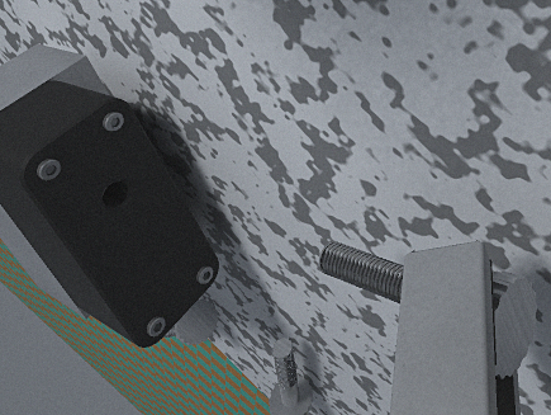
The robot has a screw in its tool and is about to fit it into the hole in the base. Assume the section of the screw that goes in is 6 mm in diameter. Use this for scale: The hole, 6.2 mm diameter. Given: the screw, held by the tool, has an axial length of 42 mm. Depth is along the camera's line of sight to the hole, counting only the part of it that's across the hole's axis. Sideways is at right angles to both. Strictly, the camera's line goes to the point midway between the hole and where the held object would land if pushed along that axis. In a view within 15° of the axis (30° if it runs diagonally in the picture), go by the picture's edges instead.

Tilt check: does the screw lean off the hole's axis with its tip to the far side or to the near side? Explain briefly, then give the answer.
Tip at (329, 257)
30 mm back along its center line: (453, 303)
If it were straight, that would be at (458, 309)
The difference has a component of 6.7 px to the near side
At about 2.85 px/mm, that's 6.7 / 2.85 = 2.4 mm
Its tail end leans asin(2.4 / 30) = 5° that way, so its tip points to the far side
Final answer: far side
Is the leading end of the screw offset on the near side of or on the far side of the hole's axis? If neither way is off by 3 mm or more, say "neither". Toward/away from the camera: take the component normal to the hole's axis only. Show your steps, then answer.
Tip at (329, 257), hole at (117, 195)
Gap along the axis ≈ 66.2 mm
Pushed straight in, it lands at (136, 178)
Its miss has a component of 7.8 px to the far side
Scale that way ≈ 3.48 px/mm
Offset = 7.8 / 3.48 = 2.2 mm
Final answer: neither
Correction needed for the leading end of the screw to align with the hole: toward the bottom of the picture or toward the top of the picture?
down
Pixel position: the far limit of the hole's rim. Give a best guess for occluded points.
(127, 199)
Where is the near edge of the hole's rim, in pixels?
(107, 191)
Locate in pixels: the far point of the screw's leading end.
(338, 261)
